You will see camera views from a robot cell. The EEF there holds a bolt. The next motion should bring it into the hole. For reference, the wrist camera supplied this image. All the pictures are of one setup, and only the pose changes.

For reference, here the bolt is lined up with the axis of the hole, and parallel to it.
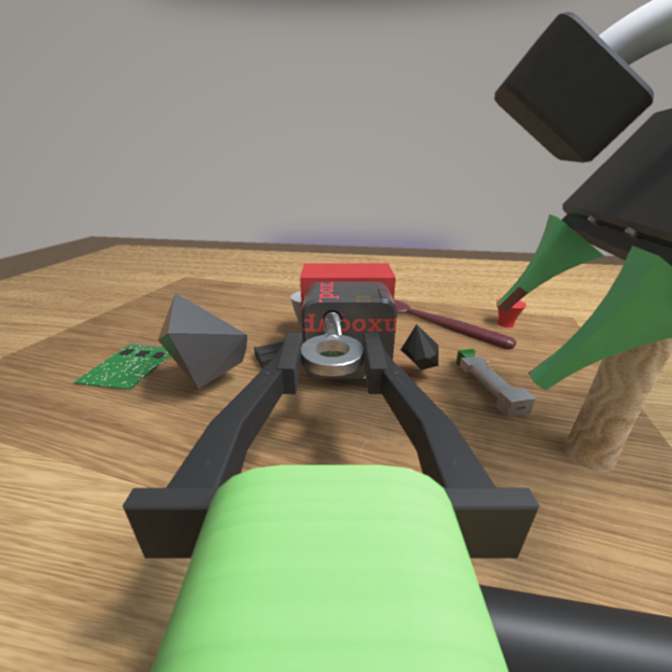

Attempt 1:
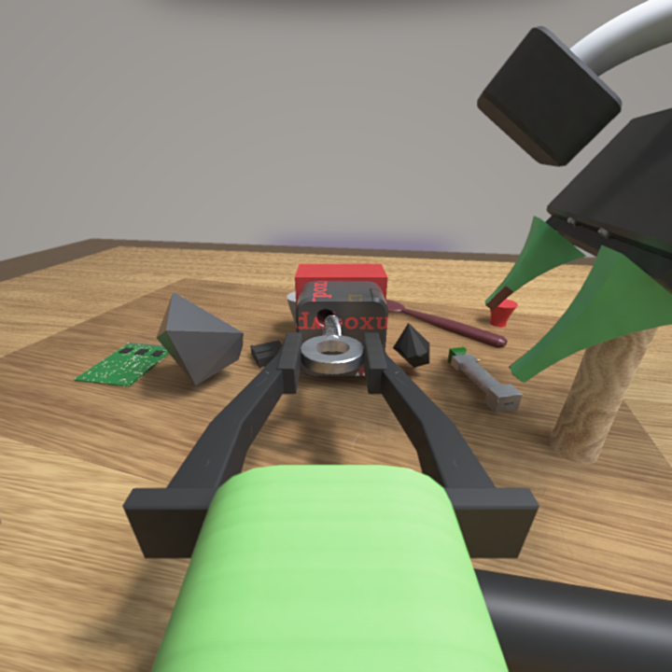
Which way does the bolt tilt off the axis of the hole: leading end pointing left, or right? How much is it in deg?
0 deg
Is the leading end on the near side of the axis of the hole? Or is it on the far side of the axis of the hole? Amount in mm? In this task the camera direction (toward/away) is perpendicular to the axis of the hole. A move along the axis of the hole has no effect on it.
far side, 0.1 mm
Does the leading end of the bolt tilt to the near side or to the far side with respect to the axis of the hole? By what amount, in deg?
far side, 3 deg
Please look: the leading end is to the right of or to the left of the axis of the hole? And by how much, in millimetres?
right, 4.2 mm
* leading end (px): (332, 322)
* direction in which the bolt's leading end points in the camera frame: [0.00, -0.41, 0.91]

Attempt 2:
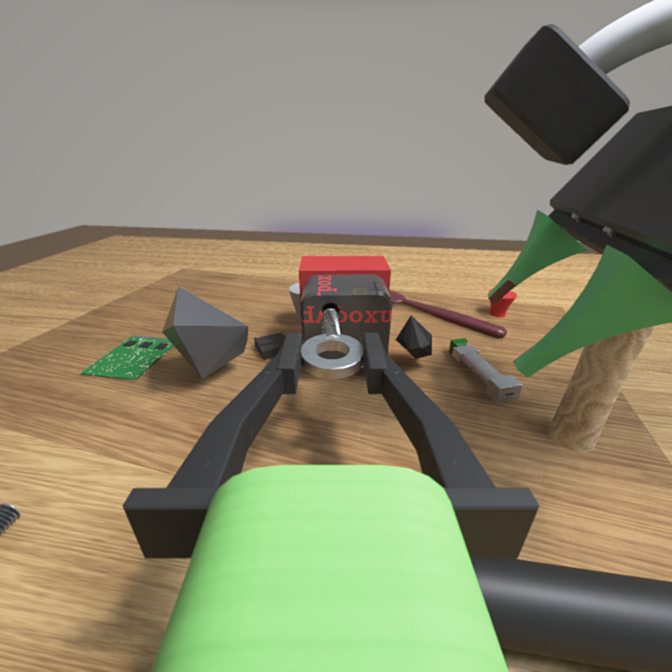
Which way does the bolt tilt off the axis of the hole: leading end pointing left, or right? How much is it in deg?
left, 1 deg
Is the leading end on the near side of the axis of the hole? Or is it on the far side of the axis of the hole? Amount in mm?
near side, 2.1 mm
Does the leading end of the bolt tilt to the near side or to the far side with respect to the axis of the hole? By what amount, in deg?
near side, 3 deg
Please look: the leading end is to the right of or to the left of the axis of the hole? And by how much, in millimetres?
left, 0.2 mm
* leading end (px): (330, 315)
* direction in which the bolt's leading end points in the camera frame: [-0.03, -0.53, 0.85]

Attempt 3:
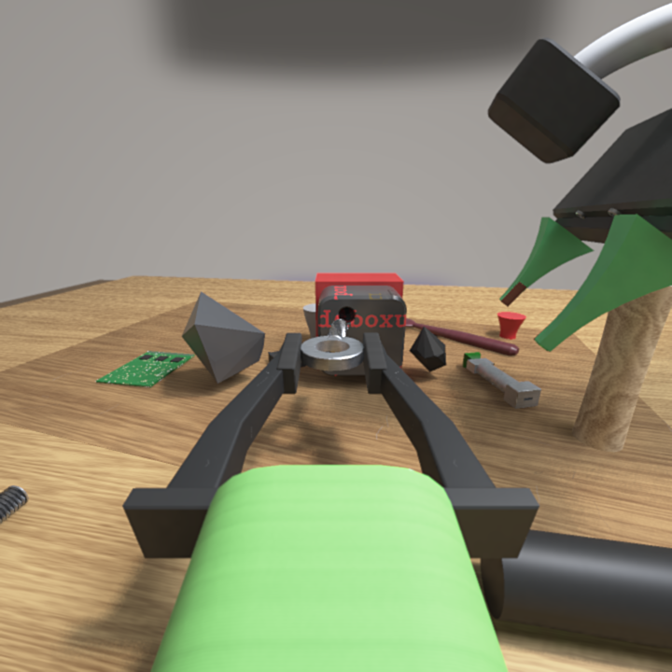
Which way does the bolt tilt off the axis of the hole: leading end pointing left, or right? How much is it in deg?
right, 6 deg
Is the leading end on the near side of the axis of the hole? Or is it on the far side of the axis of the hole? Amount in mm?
far side, 1.9 mm
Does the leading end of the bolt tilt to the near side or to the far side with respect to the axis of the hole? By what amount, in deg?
far side, 1 deg
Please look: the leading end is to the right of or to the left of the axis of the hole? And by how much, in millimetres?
left, 4.9 mm
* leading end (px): (339, 326)
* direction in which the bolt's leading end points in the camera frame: [0.11, -0.34, 0.93]

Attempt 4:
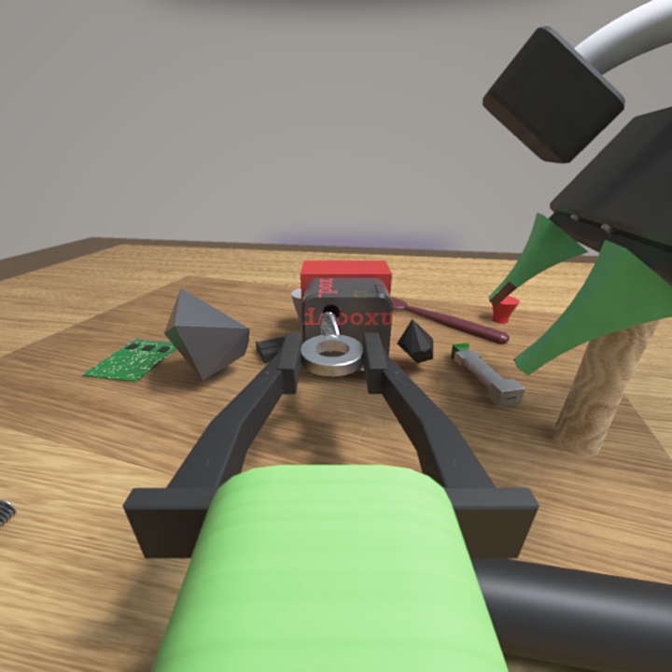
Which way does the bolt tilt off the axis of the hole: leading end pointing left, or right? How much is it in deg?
left, 3 deg
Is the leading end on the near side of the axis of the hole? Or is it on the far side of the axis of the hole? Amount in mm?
near side, 0.6 mm
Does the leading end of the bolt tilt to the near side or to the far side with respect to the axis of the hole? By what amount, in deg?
0 deg
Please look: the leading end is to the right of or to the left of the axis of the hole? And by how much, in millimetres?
left, 1.7 mm
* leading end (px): (328, 319)
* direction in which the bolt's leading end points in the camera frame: [-0.06, -0.47, 0.88]

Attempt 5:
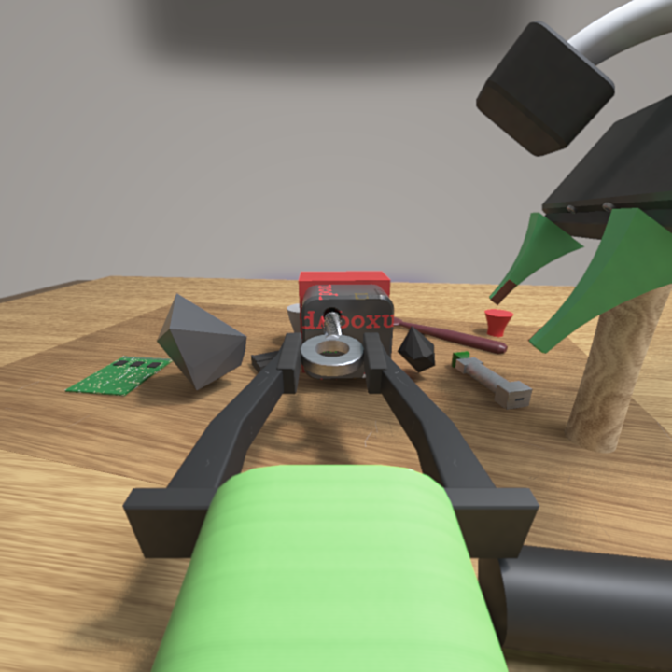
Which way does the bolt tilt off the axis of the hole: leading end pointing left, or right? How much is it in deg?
right, 3 deg
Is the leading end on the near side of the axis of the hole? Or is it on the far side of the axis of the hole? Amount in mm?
far side, 0.2 mm
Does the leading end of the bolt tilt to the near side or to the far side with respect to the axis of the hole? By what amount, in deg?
near side, 6 deg
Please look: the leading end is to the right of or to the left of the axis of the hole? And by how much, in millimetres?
right, 0.1 mm
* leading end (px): (332, 319)
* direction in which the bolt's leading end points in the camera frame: [0.00, -0.47, 0.88]

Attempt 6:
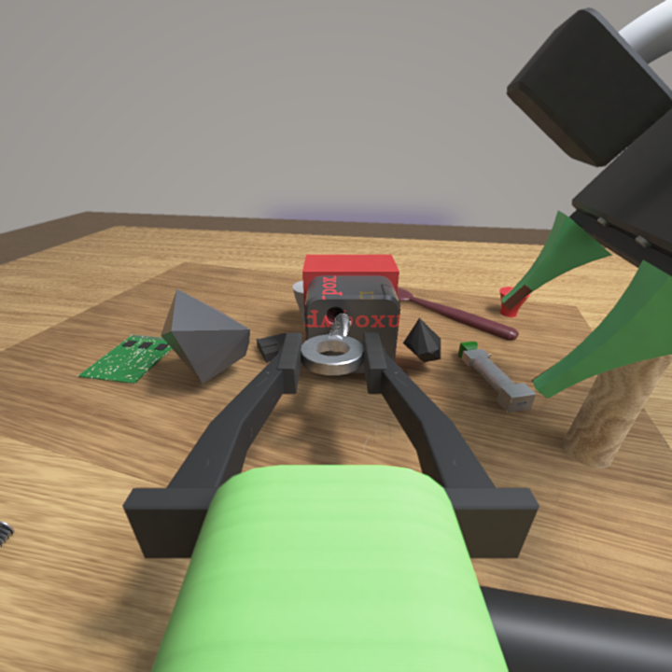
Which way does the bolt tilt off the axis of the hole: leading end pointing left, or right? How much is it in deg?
right, 9 deg
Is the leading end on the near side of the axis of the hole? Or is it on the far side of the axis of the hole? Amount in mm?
far side, 3.0 mm
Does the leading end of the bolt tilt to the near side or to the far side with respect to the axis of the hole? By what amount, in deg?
far side, 5 deg
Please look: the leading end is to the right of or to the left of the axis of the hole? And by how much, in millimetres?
right, 4.3 mm
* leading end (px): (343, 321)
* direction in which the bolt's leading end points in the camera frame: [0.15, -0.44, 0.89]

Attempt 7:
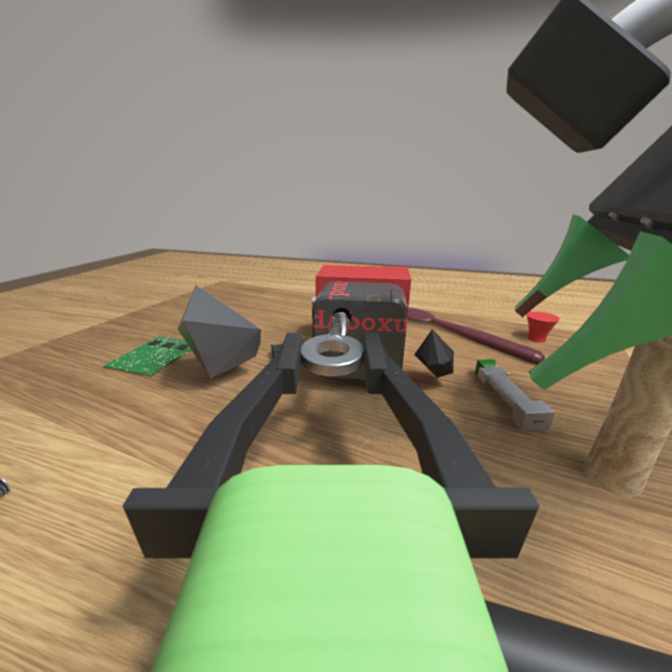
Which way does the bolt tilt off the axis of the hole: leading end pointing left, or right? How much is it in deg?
left, 1 deg
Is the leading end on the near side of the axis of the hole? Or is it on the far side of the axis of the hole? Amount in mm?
far side, 1.4 mm
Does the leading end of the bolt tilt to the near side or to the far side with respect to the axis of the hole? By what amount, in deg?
near side, 3 deg
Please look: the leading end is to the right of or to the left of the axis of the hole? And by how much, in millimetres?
left, 0.4 mm
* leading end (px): (340, 319)
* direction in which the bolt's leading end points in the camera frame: [0.11, -0.46, 0.88]
